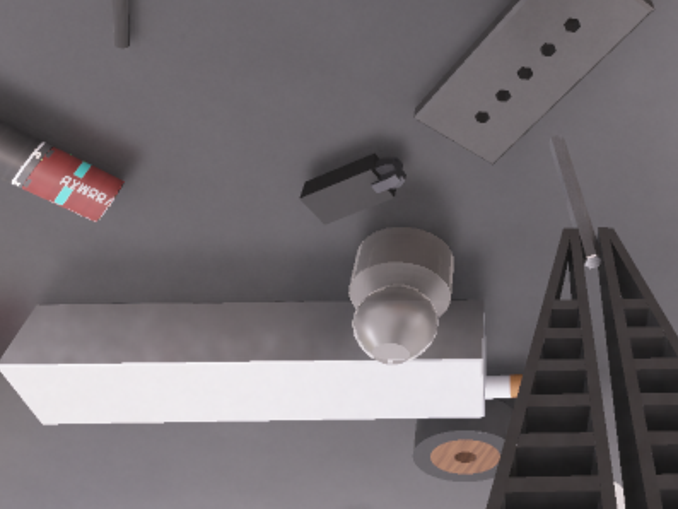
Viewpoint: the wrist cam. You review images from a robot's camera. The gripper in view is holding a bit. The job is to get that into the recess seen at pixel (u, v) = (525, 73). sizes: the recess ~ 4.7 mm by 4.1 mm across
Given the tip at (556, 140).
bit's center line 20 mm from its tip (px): (572, 192)
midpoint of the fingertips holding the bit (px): (587, 238)
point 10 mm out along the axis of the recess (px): (525, 94)
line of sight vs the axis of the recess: 34 deg
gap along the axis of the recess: 24.2 mm
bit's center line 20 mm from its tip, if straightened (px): (561, 196)
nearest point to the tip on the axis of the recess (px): (527, 127)
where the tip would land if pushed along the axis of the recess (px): (551, 85)

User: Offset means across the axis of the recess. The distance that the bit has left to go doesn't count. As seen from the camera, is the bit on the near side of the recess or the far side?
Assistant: far

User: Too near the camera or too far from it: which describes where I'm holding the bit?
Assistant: Too far from it.

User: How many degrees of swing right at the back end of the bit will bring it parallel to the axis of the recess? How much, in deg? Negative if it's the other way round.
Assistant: -7

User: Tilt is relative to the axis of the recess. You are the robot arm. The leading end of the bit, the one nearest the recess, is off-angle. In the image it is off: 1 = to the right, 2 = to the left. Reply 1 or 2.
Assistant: 2

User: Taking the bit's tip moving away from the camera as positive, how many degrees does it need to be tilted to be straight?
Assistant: -3°

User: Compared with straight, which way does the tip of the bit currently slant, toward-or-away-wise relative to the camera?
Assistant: Away from the camera
